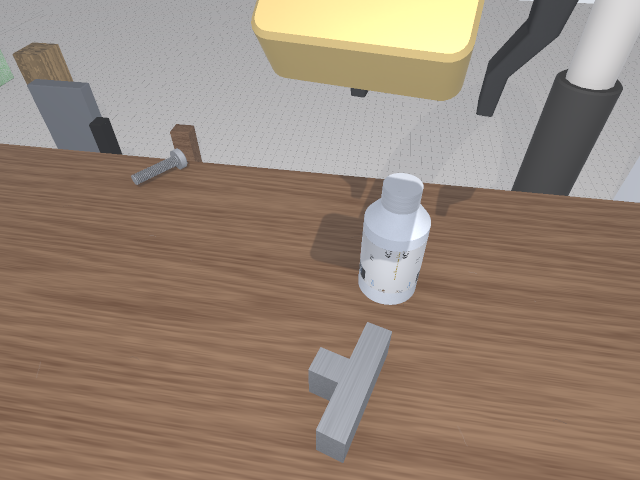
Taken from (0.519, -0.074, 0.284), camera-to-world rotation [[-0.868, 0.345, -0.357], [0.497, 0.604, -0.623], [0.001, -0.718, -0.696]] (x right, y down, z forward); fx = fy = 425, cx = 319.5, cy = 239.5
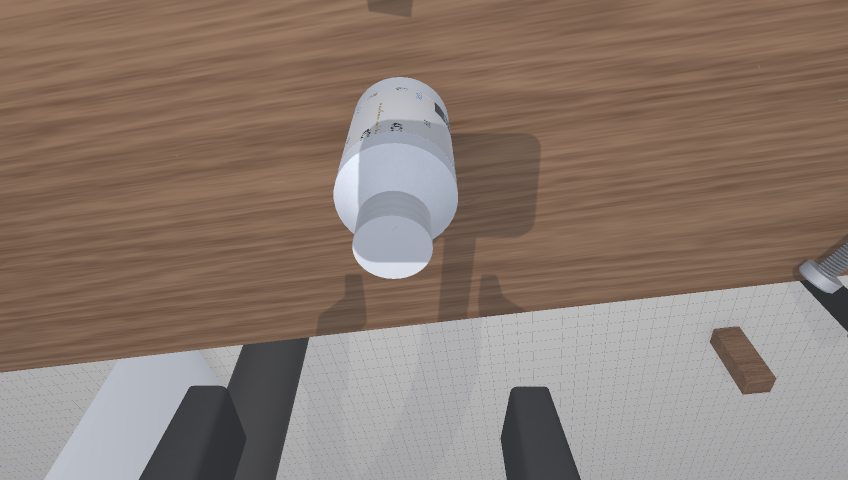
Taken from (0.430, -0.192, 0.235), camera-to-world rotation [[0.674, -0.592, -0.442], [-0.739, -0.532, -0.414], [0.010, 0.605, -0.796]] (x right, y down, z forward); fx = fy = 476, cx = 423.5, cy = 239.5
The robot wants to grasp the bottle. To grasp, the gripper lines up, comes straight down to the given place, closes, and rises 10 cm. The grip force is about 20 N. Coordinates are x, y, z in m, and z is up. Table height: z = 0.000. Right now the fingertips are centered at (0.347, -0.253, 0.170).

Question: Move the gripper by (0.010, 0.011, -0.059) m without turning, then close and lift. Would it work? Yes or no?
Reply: No

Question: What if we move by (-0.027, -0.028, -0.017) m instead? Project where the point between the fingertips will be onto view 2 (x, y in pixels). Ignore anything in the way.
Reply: (393, 436)

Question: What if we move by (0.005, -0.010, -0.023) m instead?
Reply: (417, 346)

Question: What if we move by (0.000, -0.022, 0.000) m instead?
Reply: (440, 448)

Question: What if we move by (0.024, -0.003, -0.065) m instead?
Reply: (439, 210)

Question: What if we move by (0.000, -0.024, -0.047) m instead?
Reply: (438, 317)
